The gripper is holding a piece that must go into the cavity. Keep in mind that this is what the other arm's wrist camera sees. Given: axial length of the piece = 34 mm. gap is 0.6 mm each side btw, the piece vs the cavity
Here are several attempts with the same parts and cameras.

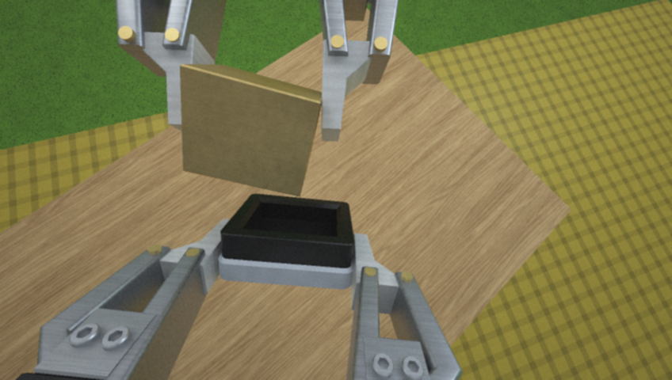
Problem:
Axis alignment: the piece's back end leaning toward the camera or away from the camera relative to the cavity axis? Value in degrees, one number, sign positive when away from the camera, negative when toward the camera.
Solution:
-8

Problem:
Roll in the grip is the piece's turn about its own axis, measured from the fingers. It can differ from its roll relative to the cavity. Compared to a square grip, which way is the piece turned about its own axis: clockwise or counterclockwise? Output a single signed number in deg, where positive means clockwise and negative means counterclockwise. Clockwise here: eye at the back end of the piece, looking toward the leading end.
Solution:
1

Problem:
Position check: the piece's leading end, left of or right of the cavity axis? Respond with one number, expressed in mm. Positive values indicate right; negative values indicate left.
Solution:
-18.1
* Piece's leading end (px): x=255, y=169
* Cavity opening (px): x=295, y=214
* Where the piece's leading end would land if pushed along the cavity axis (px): x=255, y=223

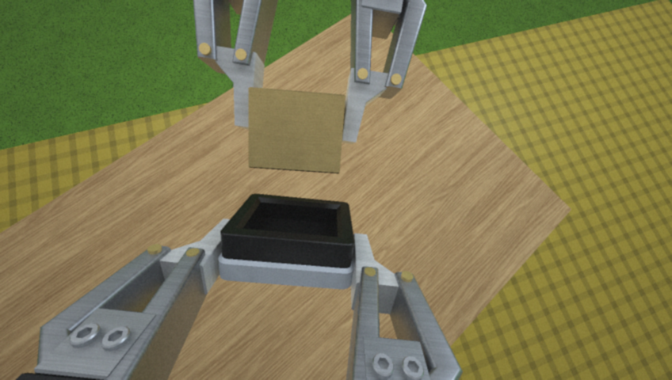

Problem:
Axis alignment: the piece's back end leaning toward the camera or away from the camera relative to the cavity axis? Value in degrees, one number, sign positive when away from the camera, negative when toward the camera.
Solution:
9

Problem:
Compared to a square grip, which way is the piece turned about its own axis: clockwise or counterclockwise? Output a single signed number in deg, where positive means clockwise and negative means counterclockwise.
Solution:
1

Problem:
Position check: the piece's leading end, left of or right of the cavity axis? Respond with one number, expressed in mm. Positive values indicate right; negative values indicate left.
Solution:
0.3
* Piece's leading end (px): x=298, y=167
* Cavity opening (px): x=295, y=214
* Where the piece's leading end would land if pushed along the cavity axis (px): x=296, y=204

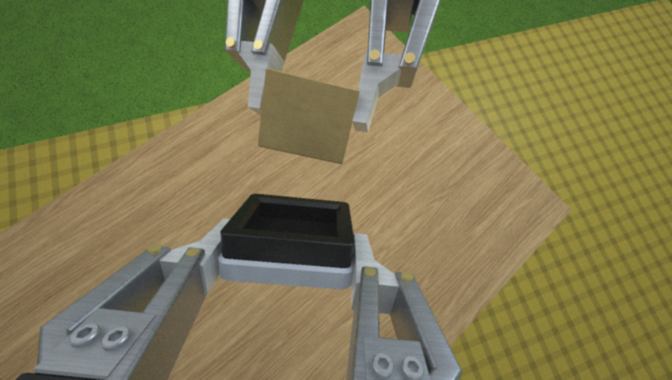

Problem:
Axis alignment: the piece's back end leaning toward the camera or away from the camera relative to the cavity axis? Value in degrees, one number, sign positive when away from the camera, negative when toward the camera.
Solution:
-1

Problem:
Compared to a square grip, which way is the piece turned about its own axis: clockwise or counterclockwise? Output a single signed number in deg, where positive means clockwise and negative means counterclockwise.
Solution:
-14

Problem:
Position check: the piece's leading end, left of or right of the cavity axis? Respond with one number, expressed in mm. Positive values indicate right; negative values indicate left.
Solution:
2.6
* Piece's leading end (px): x=304, y=149
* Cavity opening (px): x=295, y=214
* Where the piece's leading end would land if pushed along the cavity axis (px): x=301, y=198

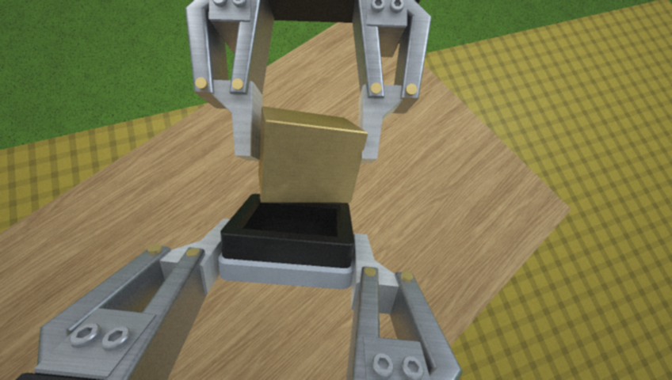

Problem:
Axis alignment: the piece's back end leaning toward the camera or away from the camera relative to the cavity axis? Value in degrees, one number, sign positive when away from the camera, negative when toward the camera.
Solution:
-5

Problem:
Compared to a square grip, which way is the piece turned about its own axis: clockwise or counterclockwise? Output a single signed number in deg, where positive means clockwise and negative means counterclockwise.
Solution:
-18

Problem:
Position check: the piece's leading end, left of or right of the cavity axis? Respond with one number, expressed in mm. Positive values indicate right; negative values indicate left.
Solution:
2.9
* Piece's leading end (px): x=302, y=188
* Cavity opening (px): x=295, y=214
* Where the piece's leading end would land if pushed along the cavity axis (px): x=301, y=211

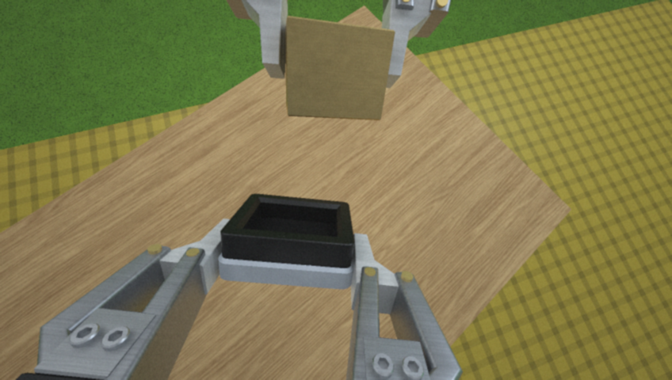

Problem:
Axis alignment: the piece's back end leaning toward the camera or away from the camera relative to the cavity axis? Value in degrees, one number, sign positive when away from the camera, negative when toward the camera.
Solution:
-6

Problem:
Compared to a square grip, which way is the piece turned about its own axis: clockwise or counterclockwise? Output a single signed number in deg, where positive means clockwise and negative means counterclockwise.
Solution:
-10

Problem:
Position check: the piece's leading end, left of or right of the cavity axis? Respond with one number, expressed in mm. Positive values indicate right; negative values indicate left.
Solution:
13.2
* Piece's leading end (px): x=330, y=112
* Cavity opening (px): x=295, y=214
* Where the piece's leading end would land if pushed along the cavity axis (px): x=321, y=204
